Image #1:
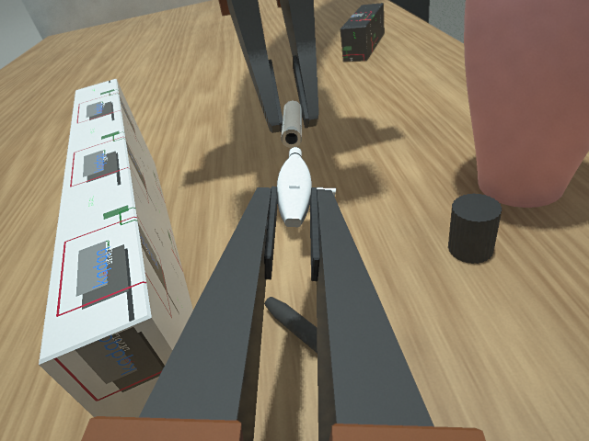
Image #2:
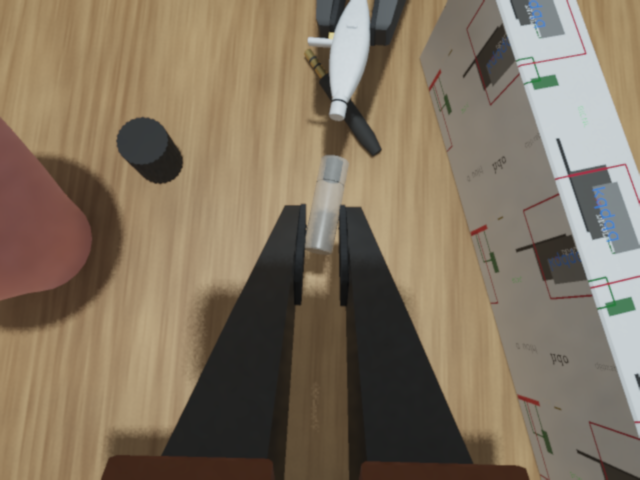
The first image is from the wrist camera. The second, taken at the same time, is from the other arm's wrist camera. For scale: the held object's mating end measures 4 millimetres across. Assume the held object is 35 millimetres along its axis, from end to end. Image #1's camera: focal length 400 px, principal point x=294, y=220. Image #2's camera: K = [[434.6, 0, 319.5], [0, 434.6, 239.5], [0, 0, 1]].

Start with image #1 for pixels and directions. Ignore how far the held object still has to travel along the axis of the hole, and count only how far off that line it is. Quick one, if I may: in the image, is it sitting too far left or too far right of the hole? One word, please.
right
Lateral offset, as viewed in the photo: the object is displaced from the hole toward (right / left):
Right
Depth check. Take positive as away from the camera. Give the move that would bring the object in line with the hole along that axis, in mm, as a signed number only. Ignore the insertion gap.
+1
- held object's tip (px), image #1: x=295, y=152
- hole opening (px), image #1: x=291, y=138
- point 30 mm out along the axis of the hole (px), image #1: x=289, y=188
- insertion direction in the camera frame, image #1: [0.02, -0.64, 0.76]
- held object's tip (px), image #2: x=336, y=117
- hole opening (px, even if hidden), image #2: x=334, y=161
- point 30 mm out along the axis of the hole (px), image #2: x=354, y=59
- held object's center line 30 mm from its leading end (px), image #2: x=356, y=18
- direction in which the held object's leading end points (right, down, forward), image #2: [-0.19, 0.96, -0.20]
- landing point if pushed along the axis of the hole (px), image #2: x=328, y=158
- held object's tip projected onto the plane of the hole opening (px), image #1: x=296, y=135
